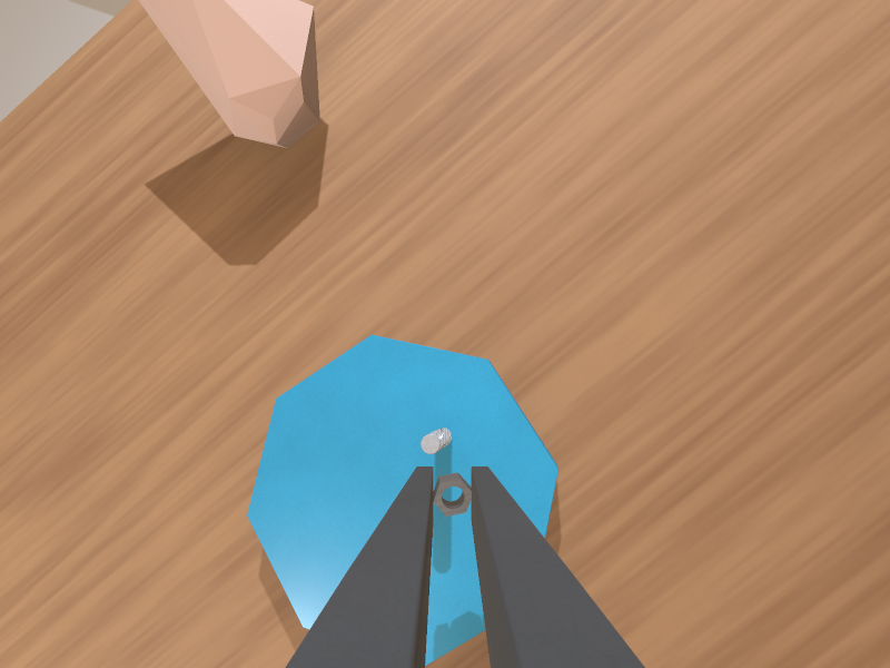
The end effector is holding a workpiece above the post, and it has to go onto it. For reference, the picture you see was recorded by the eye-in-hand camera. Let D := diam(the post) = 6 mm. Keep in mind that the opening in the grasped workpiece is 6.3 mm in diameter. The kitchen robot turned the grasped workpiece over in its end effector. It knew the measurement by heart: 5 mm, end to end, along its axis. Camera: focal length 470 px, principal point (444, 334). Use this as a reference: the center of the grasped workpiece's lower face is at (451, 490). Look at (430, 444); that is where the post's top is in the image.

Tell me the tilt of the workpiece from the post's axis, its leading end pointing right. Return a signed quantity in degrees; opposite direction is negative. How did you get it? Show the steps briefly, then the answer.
Leading end at (451, 490)
10 mm back along its center line: (455, 505)
If it were straight, that would be at (445, 498)
The difference has a component of 9.3 px right
At about 3.8 px/mm, that's 9.3 / 3.8 = 2.4 mm
Its tail end leans asin(2.4 / 10) = 14° that way, so its leading end points left
Answer: -14
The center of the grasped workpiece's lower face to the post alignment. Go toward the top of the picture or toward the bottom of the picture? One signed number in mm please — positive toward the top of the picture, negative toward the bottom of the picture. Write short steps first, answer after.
Leading end at (451, 490), post at (430, 444)
Gap along the axis ≈ 2.6 mm
Pushed straight on, it lands at (452, 488)
Its miss has a component of 43.6 px toward the bottom of the picture
Scale that way ≈ 3.55 px/mm
Offset = 43.6 / 3.55 = 12.3 mm
Answer: 12.3
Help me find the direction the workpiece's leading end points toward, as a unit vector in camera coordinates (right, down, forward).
[-0.09, -0.06, 0.99]
